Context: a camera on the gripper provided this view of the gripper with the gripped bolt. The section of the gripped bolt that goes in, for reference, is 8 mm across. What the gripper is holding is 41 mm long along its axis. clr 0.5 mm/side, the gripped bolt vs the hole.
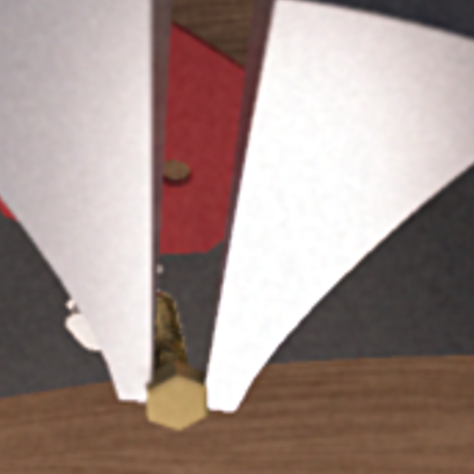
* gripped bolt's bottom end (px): (158, 305)
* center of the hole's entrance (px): (174, 173)
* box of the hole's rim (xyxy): [158, 162, 189, 185]
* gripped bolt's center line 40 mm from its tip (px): (177, 402)
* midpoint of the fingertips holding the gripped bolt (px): (178, 382)
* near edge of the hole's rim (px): (175, 162)
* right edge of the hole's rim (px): (189, 175)
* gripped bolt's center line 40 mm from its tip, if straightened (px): (142, 443)
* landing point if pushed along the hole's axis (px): (174, 179)
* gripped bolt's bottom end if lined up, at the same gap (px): (158, 300)

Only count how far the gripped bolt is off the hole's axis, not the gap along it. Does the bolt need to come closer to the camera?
Yes.

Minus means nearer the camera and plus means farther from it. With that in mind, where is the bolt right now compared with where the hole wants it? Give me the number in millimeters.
+1.9 mm

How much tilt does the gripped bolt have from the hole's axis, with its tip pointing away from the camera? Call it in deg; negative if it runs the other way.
20

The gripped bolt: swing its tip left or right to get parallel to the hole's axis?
right

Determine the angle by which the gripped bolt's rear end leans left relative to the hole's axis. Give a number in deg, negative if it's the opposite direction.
-9
